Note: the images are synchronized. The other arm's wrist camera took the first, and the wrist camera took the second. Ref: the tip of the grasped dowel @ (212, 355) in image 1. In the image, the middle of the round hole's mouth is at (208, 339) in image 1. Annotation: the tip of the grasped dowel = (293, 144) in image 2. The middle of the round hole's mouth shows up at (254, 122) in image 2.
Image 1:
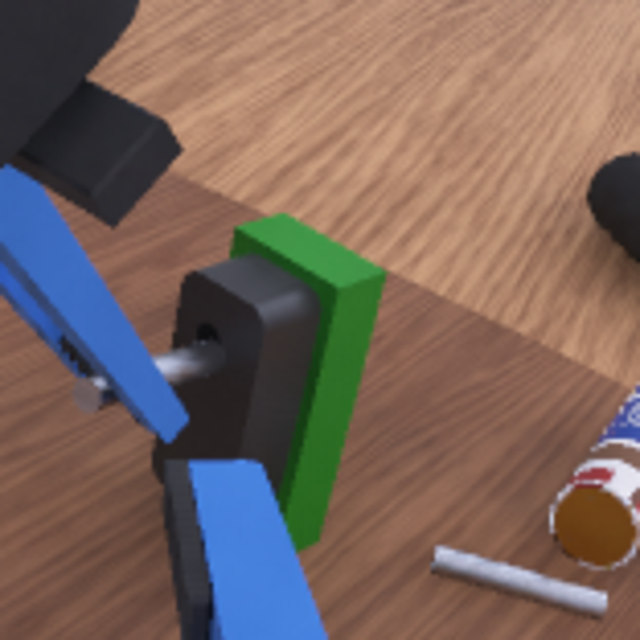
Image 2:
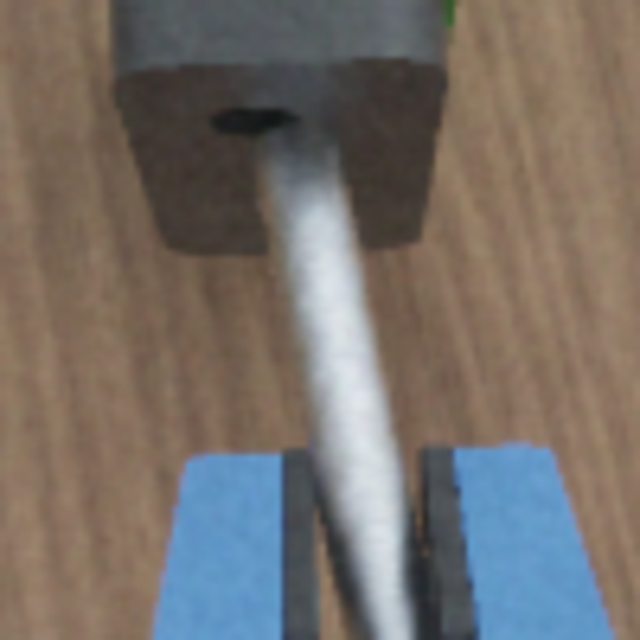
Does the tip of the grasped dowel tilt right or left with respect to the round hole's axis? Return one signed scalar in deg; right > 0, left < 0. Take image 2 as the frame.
-9
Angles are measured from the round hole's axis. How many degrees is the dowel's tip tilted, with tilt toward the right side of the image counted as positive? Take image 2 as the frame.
-9°
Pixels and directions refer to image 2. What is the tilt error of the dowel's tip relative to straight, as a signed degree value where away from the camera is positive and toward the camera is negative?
+10°
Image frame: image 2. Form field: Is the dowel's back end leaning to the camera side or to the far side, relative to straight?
The back end leans 10° to the camera side.
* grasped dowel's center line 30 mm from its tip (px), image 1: (115, 386)
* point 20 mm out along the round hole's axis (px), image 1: (129, 367)
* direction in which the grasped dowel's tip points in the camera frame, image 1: [0.66, -0.23, 0.71]
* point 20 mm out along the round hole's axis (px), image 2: (261, 414)
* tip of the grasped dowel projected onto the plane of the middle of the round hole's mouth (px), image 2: (293, 128)
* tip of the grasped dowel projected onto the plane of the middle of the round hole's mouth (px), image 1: (216, 353)
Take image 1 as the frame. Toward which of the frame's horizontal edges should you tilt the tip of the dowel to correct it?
Toward the top edge
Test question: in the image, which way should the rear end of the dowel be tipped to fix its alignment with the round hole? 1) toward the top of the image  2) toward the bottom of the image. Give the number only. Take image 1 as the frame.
2
